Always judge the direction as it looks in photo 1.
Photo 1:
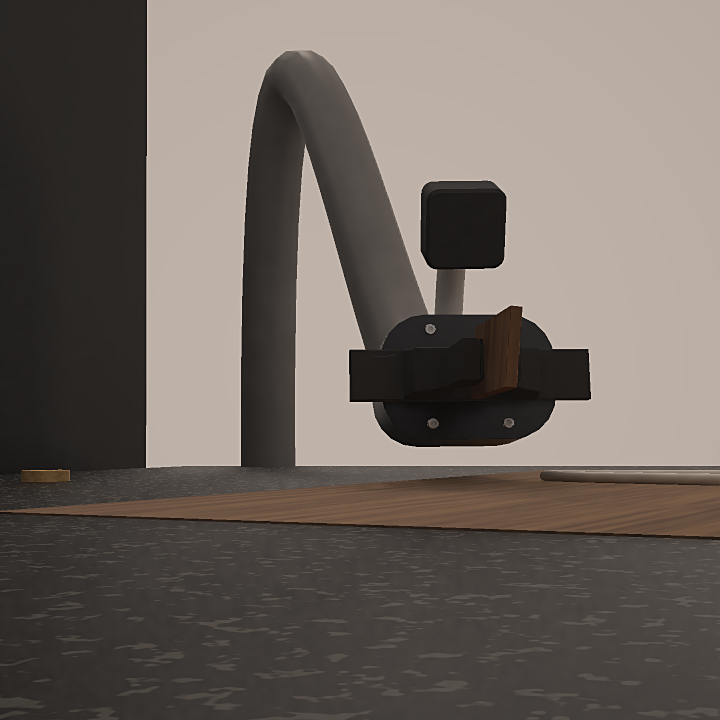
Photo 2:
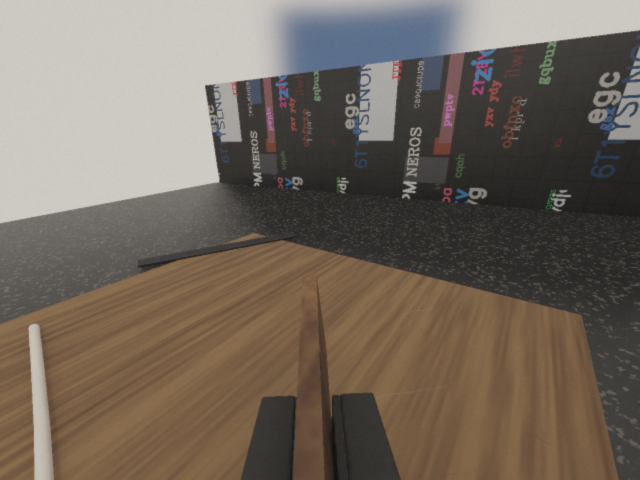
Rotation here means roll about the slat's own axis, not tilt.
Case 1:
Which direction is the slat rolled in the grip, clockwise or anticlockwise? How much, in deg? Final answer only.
Clockwise, 5.6°
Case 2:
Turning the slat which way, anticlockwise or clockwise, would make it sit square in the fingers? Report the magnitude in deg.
Anticlockwise, 5.6°
